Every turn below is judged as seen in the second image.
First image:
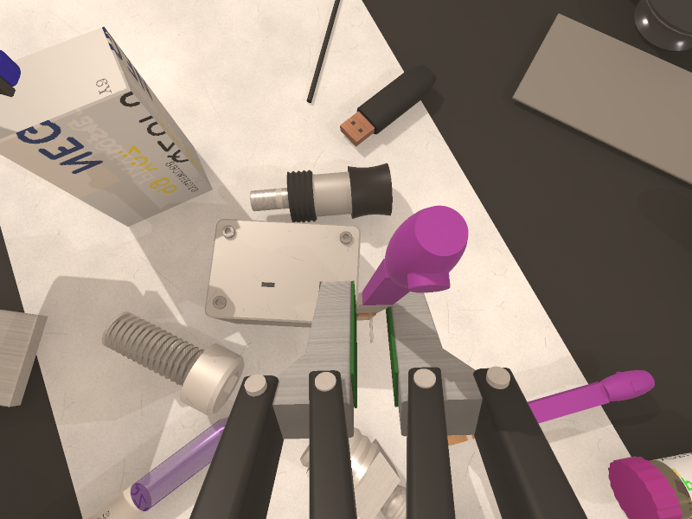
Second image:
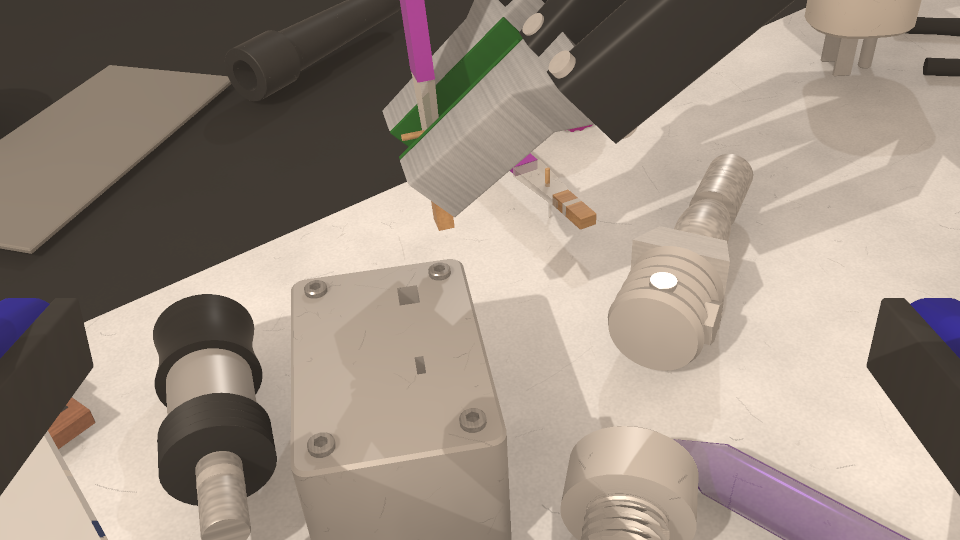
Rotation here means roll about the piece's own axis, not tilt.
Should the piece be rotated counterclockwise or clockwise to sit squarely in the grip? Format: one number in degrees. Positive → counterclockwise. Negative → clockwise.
-0.2
